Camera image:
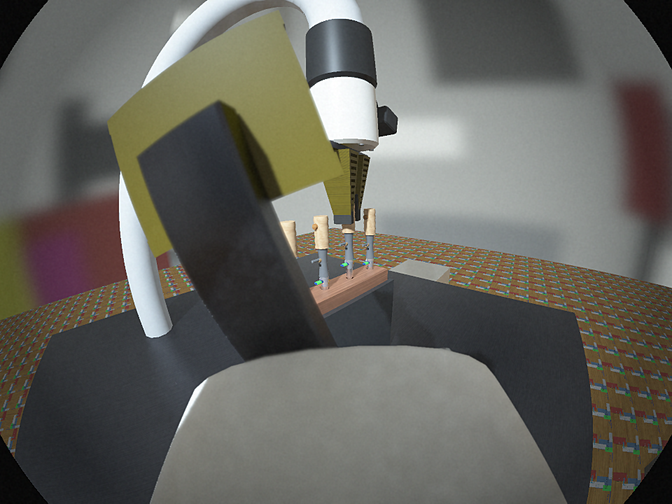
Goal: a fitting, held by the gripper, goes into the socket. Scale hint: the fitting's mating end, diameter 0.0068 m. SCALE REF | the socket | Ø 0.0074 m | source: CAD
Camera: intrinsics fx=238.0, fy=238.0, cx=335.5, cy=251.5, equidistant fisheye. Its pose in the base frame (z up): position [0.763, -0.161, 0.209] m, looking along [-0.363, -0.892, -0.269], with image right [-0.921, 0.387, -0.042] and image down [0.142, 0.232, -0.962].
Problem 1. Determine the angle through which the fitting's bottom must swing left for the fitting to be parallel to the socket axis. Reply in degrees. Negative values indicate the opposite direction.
0

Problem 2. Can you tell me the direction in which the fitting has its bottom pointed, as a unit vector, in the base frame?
[0.00, 0.00, -1.00]

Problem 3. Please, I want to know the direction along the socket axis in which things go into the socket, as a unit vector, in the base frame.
[0.00, 0.00, -1.00]

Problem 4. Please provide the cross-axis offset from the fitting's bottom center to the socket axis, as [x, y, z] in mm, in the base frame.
[-1.1, -2.6, 0.0]

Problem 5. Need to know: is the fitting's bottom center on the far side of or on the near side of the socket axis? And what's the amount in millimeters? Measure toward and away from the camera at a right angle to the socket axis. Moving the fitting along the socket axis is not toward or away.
Hard to tell from this view: probably between 10.0 mm to the near side and 2.0 mm to the far side. A closer look or another angle would help.
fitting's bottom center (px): (349, 278)
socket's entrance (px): (349, 277)
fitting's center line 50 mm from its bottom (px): (348, 230)
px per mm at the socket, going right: 1.0
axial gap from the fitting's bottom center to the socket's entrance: 0.2 mm
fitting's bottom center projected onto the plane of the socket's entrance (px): (349, 278)
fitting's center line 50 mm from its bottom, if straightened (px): (348, 230)
